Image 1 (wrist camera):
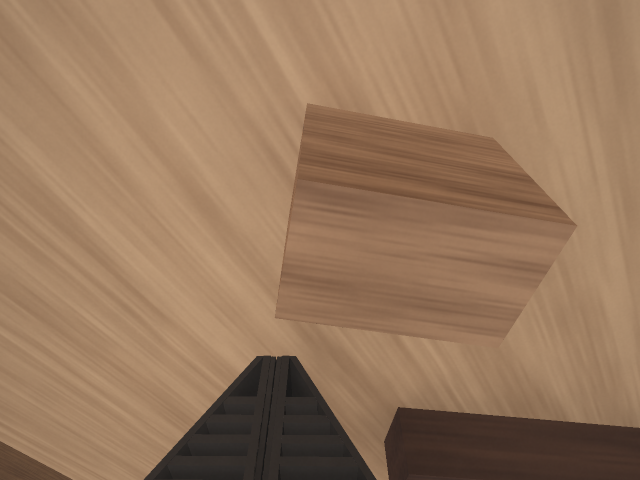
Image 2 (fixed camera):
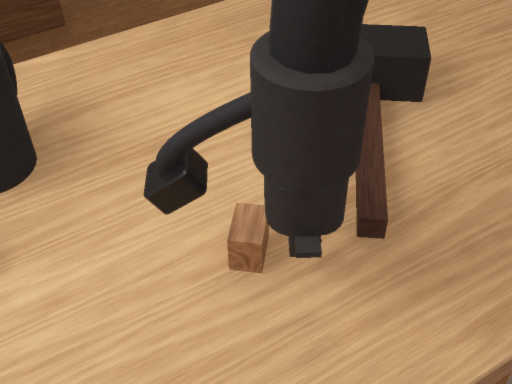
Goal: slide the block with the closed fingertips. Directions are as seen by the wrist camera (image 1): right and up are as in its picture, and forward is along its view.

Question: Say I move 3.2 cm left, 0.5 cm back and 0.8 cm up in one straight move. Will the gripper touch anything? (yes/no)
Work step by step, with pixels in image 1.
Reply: Path of the gripper's tip: (278, 379) to (124, 348)
Height above the table: 2.5 cm to 2.5 cm
Nothing is in the way.
Answer: no

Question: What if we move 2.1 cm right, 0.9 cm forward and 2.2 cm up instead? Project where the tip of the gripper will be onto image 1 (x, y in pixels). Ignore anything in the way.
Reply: (368, 278)
